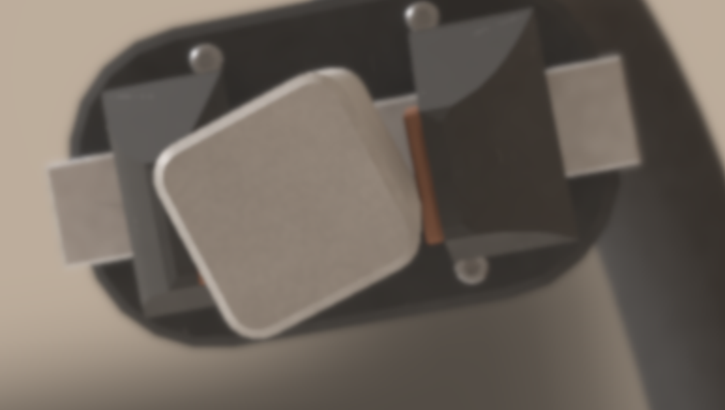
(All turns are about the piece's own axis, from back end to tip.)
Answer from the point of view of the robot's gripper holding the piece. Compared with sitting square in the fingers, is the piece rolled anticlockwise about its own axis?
no
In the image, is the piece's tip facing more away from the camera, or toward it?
toward
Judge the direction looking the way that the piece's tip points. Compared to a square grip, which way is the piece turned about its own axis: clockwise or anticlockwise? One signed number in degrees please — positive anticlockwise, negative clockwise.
-17.5
